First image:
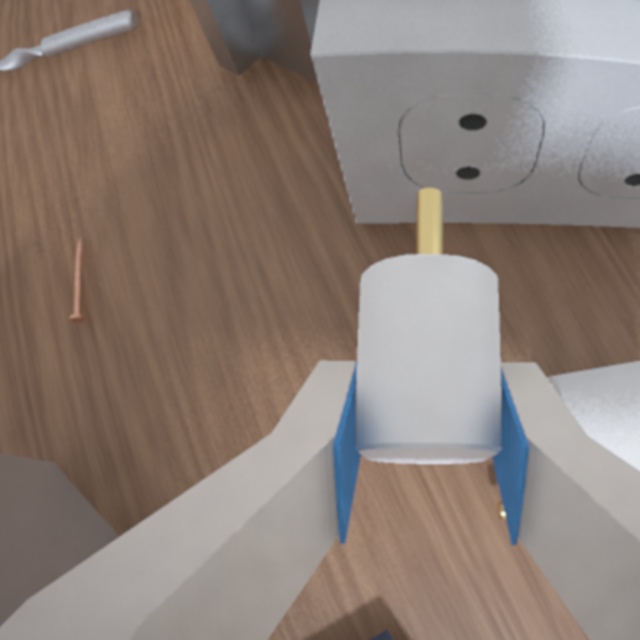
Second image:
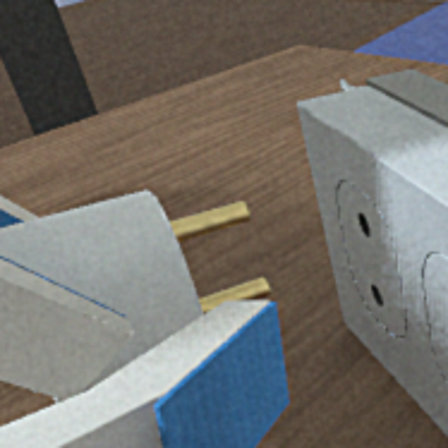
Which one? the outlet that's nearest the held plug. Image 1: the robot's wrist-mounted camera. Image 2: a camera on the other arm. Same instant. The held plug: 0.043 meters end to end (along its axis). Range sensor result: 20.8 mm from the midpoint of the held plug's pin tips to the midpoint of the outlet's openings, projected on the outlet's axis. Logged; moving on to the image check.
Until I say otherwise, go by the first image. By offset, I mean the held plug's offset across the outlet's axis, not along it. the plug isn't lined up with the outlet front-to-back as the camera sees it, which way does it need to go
back, away from the camera
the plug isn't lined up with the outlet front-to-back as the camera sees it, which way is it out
forward, toward the camera
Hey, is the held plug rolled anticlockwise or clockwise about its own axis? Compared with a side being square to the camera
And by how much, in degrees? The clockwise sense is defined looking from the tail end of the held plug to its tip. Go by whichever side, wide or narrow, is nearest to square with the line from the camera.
clockwise, 1 degree
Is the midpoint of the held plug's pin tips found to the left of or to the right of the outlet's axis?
left
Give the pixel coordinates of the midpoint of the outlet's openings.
[470, 149]
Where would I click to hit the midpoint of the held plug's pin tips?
[428, 218]
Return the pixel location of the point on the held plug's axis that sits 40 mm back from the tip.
[427, 437]
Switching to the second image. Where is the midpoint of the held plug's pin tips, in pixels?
[258, 249]
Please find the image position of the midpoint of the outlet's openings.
[370, 261]
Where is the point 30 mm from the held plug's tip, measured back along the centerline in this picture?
[103, 299]
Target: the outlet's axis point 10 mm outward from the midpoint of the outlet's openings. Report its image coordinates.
[329, 276]
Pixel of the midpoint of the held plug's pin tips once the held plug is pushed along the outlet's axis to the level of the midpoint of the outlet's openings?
[348, 219]
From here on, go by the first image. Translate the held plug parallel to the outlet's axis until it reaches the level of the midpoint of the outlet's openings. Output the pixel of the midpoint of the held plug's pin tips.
[428, 129]
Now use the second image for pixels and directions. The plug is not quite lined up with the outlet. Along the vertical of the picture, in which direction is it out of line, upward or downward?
Upward
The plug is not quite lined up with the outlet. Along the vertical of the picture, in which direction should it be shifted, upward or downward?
Downward
